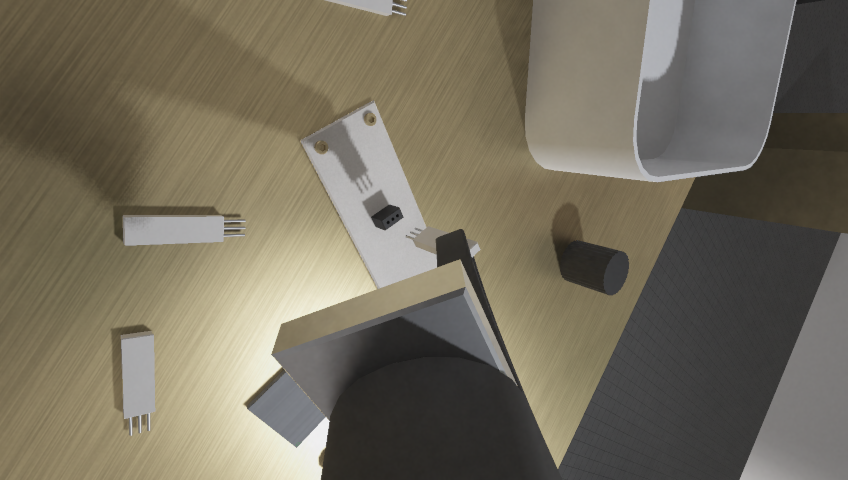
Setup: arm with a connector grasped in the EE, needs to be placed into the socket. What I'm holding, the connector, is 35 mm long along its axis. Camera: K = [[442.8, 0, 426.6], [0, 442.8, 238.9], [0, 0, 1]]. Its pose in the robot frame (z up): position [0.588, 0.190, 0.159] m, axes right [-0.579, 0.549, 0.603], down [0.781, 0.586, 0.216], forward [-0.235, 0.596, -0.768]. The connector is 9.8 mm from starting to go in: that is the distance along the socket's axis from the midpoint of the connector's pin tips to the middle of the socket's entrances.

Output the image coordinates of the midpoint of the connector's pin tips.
(410, 232)
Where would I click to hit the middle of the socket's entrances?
(392, 219)
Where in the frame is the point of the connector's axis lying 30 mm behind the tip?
(461, 250)
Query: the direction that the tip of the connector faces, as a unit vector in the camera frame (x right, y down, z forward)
[-0.60, -0.22, 0.77]
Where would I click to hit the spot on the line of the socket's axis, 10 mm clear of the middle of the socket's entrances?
(406, 223)
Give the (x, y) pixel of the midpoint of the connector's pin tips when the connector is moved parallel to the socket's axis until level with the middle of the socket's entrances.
(397, 227)
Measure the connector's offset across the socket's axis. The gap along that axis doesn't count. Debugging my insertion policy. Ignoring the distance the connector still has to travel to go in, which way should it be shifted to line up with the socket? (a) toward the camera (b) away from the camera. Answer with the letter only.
a
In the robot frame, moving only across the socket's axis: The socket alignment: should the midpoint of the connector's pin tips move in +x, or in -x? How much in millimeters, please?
-x, 1 mm
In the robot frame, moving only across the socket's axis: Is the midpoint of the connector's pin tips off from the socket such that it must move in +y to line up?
no
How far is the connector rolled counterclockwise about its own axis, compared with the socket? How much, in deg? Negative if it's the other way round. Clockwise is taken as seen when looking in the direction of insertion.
3
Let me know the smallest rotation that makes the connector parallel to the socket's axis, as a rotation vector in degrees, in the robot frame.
[0, 0, 0]
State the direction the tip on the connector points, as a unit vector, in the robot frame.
[0.00, 0.00, -1.00]
